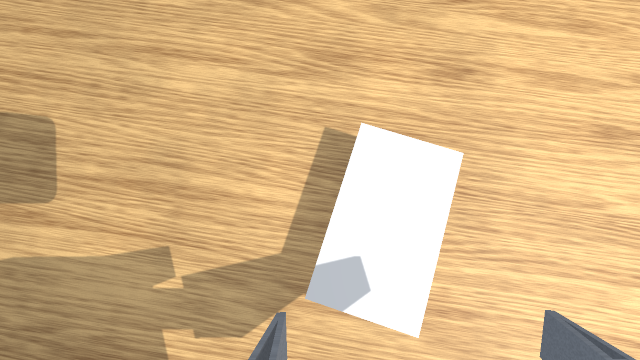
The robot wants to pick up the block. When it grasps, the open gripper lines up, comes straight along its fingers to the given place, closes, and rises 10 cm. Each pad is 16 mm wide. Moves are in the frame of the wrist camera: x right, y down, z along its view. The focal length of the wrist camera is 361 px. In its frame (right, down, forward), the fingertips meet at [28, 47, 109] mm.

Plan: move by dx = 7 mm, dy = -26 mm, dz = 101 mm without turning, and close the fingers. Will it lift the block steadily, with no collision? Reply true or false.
true
